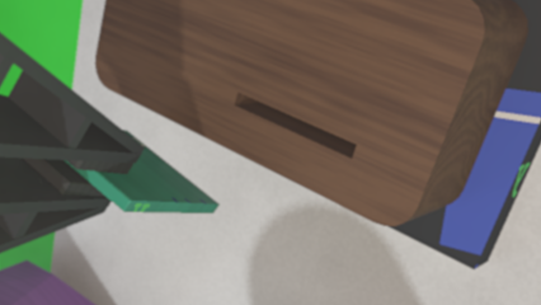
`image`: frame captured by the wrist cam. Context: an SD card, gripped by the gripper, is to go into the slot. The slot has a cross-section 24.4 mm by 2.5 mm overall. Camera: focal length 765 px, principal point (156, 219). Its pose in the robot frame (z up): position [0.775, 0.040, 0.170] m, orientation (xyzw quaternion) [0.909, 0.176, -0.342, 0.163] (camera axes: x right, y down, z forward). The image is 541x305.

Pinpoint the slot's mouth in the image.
(291, 123)
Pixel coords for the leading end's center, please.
(169, 170)
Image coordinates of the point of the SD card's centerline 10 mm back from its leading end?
(143, 167)
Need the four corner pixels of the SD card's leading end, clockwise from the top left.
(128, 130), (220, 204), (213, 213), (122, 139)
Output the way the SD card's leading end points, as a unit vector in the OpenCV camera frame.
[0.47, 0.00, 0.88]
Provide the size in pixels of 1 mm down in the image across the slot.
6.1
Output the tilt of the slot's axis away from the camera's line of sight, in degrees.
33
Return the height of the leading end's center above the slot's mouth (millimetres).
3.4
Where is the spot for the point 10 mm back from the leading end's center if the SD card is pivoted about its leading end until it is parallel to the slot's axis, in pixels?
(132, 178)
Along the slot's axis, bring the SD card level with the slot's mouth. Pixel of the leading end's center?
(181, 168)
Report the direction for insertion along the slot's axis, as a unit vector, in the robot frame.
[0.00, 0.00, -1.00]
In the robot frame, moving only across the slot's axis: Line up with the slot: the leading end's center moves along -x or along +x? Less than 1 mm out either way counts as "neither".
+x
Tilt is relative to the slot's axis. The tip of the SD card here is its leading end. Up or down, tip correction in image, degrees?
Up 9°
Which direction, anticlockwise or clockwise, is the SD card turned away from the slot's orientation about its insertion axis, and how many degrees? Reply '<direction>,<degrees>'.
clockwise,12
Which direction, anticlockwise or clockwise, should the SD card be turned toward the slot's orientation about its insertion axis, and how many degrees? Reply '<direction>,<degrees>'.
anticlockwise,12
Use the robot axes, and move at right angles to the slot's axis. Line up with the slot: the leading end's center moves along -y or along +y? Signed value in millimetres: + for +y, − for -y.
+16.8
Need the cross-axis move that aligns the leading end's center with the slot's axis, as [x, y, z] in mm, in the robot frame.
[20.1, 16.8, 0.0]
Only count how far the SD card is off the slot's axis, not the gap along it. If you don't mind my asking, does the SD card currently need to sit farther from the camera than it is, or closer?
closer
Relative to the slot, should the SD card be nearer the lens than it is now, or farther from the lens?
Nearer
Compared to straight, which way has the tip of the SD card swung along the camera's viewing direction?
Away from the camera
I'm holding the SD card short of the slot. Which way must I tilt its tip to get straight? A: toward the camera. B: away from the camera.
A
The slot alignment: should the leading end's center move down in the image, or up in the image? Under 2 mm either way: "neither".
Up
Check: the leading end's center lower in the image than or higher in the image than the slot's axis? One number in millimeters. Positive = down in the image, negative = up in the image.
+4.3
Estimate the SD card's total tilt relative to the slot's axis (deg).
18
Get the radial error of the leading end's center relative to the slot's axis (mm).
26.2
